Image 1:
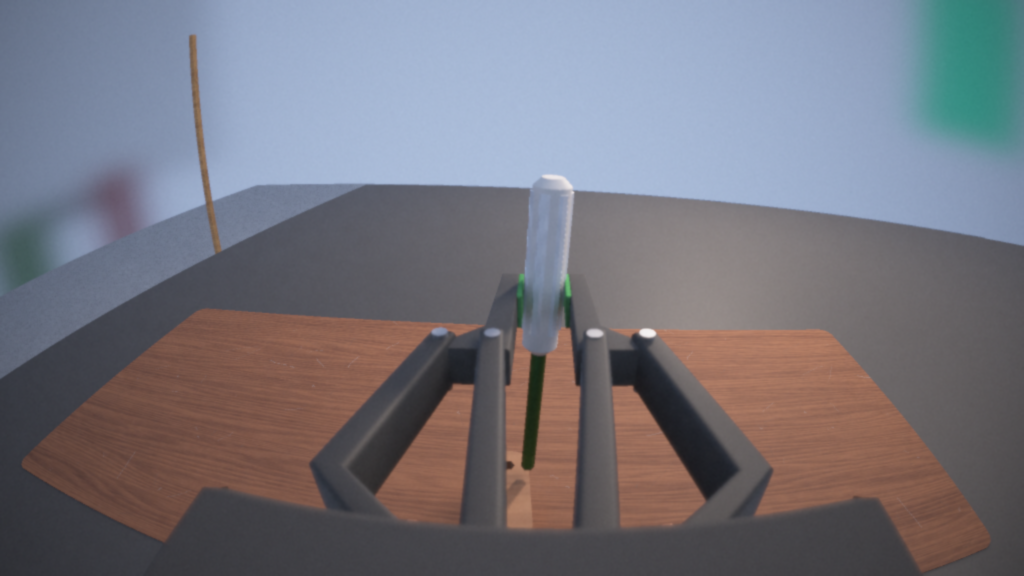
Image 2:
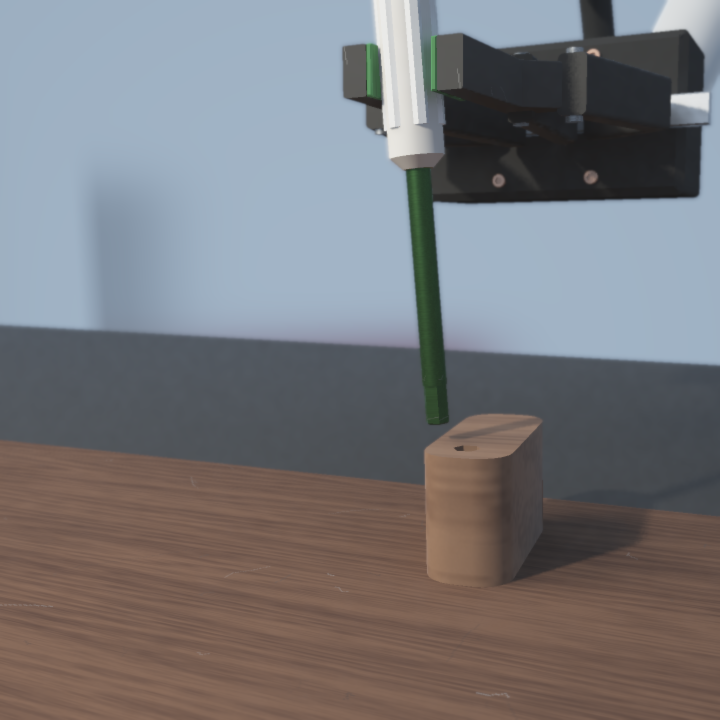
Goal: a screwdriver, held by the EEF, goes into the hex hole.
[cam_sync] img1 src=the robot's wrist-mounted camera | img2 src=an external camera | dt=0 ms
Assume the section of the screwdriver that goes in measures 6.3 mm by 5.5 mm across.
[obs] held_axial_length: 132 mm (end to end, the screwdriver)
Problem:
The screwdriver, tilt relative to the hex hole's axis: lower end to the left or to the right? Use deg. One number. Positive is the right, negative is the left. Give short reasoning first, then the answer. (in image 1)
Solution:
Lower end at (527, 467)
50 mm back along its center line: (536, 379)
If it were straight, that would be at (529, 380)
The difference has a component of 7.2 px to the right
At about 2.46 px/mm, that's 7.2 / 2.46 = 2.9 mm
Its upper end leans asin(2.9 / 50) = 3° that way, so its lower end points to the left
Final answer: -3
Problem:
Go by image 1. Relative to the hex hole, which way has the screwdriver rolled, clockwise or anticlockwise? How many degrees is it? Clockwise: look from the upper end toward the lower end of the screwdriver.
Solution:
clockwise, 5°
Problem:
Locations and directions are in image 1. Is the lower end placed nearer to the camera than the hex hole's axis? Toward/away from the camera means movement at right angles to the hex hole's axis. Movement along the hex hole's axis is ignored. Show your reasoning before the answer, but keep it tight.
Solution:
Image 1: lower end at (527, 467), hex hole at (507, 465)
Image 2: lower end at (437, 423), hex hole at (466, 448)
Let g be the gap along the axis, d the offset away from image 1's camera, and s the offset to the right in image 1
s ≈ 9.4 mm
In image 1 it looks -1.0 mm out along the axis: 0.71 g + 0.71 d - 0.02 s = -1.0
In image 2 it looks 6.5 mm out along the axis: 0.97 g - 0.22 d + 0.07 s = 6.5
Solving: g = 4.7 mm, d = -5.8 mm
Final answer: yes
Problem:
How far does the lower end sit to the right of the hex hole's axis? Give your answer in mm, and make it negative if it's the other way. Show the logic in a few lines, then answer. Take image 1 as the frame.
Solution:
Lower end at (527, 467), hex hole at (507, 465)
Gap along the axis ≈ 4.7 mm
Pushed straight in, it lands at (527, 473)
Its miss has a component of 19.8 px to the right
Scale that way ≈ 2.1 px/mm
Offset = 19.8 / 2.1 = 9.4 mm
Final answer: 9.4
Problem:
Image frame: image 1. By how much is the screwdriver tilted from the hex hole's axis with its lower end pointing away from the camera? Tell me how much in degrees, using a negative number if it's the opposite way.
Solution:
-1
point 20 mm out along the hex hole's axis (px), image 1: (507, 434)
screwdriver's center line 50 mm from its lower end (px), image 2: (422, 226)
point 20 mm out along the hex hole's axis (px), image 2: (465, 368)
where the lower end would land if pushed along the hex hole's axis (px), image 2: (438, 441)
